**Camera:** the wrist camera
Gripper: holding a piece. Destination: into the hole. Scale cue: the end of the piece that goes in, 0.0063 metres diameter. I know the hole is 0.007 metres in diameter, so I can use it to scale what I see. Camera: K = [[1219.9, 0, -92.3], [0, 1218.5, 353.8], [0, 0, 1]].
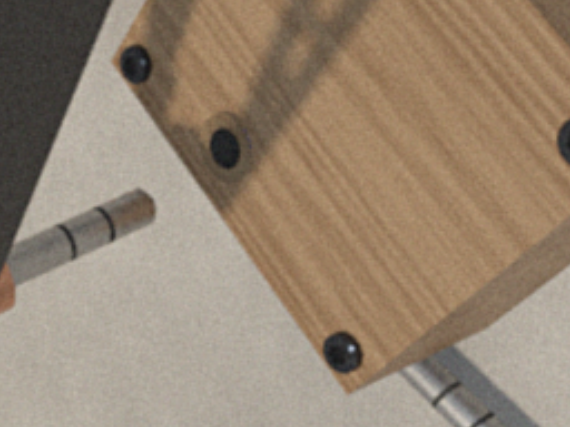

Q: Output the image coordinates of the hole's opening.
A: (225, 148)
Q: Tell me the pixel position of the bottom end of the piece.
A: (148, 204)
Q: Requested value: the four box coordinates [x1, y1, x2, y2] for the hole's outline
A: [209, 127, 240, 169]
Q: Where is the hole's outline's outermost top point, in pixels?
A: (218, 128)
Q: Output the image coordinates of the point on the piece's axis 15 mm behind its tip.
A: (73, 238)
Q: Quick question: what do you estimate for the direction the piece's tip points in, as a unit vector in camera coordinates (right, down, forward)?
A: [0.86, -0.40, 0.31]
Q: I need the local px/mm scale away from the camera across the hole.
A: 4.3
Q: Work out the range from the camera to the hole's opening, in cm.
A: 20.9 cm
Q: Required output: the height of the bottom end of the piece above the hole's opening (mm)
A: 13.5
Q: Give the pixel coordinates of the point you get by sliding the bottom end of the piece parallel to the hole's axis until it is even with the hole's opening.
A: (209, 183)
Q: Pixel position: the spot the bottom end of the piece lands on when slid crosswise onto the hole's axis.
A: (162, 169)
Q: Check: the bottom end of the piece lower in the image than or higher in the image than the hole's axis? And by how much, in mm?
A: 4.6 mm lower
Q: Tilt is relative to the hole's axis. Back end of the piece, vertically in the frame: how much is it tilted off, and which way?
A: 5°, down
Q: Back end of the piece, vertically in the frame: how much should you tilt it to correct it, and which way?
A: 5°, up
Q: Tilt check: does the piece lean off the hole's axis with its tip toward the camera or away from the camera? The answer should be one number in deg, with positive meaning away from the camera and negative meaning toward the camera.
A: -7
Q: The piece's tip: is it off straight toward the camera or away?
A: Toward, by 7°.
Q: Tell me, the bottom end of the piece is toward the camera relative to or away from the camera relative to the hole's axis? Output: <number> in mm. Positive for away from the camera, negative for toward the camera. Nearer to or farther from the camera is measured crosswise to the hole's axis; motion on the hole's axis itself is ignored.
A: 6.1
